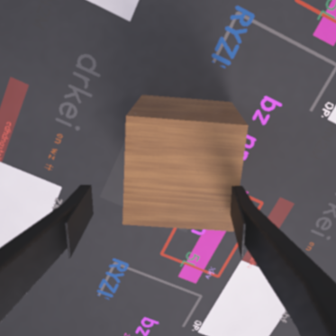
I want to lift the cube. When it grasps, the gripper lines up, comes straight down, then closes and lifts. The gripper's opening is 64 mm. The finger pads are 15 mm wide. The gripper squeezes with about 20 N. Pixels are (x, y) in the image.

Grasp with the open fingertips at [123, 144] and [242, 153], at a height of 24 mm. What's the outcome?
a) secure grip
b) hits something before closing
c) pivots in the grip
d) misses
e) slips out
a
